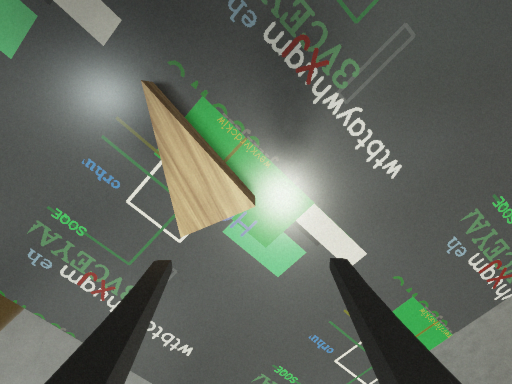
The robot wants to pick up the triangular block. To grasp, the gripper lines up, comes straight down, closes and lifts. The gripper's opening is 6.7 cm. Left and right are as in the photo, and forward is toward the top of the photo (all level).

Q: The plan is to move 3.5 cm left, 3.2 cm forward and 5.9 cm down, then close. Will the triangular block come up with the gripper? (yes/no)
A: no

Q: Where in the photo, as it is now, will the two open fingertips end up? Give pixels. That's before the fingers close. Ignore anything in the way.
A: (134, 159) and (248, 159)

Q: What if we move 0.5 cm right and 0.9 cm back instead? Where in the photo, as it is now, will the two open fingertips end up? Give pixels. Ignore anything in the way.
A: (184, 281) and (338, 279)

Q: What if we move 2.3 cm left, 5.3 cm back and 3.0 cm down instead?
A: (155, 312) and (269, 311)

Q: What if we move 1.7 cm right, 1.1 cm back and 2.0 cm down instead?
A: (217, 259) and (349, 257)

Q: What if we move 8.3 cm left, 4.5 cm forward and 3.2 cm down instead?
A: (4, 144) and (146, 144)

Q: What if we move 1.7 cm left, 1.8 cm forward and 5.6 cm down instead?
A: (165, 183) and (277, 182)
